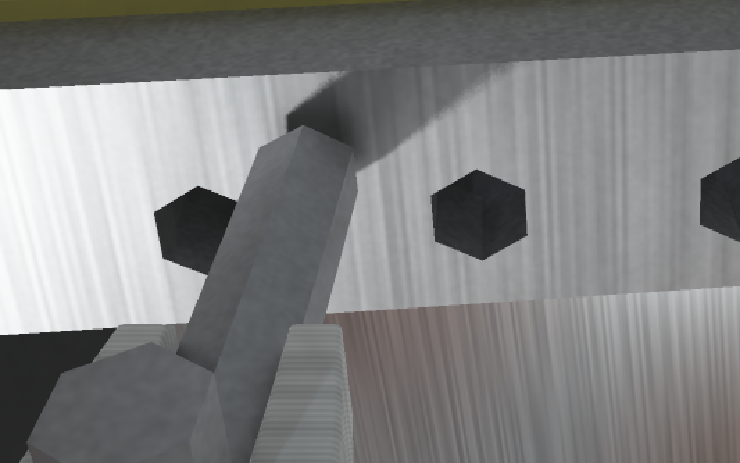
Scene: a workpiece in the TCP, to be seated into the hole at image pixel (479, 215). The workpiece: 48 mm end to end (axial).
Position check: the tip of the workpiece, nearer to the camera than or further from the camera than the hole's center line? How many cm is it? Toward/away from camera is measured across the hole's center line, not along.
nearer, 0.50 cm
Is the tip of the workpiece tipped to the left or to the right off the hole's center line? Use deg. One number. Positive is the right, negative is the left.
+3
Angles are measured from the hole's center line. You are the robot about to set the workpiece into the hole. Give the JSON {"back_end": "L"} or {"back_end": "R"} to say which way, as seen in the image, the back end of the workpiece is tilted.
{"back_end": "L"}
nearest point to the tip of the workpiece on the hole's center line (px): [479, 229]
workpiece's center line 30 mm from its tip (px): [225, 422]
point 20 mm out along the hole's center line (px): [479, 352]
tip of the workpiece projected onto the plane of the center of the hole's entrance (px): [313, 153]
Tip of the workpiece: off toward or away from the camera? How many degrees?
Toward, 6°
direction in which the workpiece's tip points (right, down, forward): [0.00, -0.49, 0.87]
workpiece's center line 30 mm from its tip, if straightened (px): [253, 393]
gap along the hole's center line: 0.23 cm
